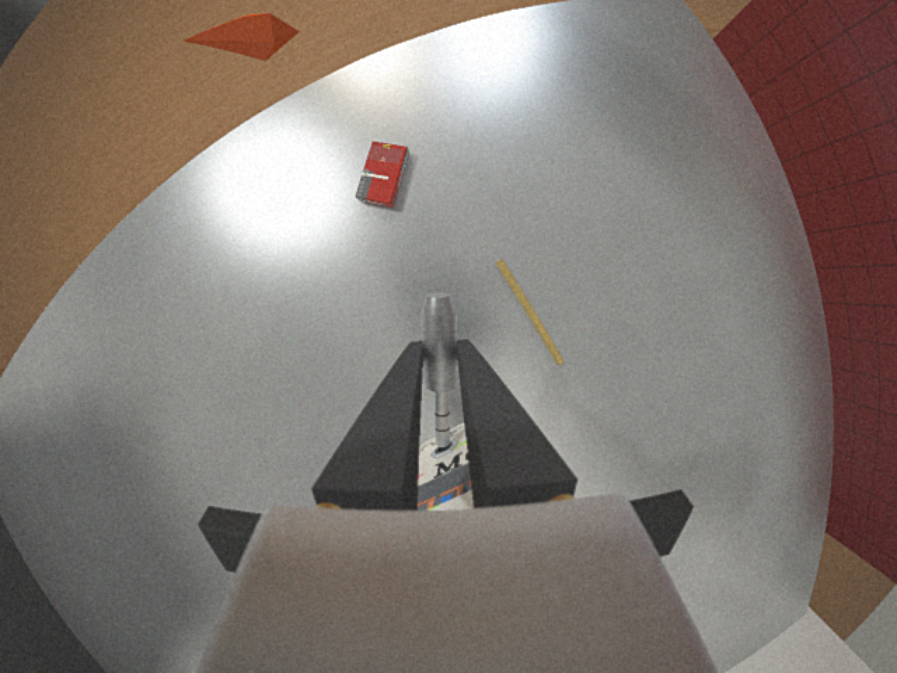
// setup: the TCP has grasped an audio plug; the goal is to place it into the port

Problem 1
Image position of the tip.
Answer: [443, 444]
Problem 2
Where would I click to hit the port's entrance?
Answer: [443, 447]
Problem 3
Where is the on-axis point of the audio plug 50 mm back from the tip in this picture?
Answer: [439, 337]
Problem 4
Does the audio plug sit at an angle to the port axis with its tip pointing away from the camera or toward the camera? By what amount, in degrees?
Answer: away, 22°
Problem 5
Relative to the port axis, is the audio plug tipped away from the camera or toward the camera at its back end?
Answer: toward
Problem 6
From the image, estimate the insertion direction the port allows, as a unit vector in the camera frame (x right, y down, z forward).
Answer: [0.48, 0.87, 0.07]
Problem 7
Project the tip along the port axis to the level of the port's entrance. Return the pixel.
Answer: [444, 447]
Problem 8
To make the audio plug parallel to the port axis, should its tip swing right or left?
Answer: right
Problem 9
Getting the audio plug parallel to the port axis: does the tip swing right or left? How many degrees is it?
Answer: right, 23°
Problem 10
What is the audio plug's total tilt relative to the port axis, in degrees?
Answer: 31°
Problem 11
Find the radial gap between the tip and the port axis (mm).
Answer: 0.6 mm
